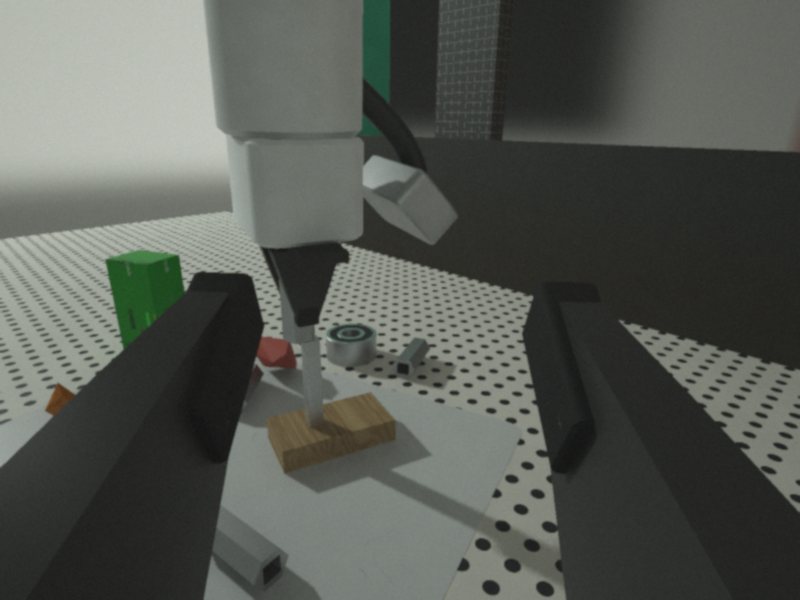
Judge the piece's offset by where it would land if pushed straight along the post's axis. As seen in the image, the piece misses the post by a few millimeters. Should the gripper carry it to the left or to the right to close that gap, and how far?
To the right, 6.3 mm
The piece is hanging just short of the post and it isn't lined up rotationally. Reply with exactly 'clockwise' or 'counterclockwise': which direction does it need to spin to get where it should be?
clockwise
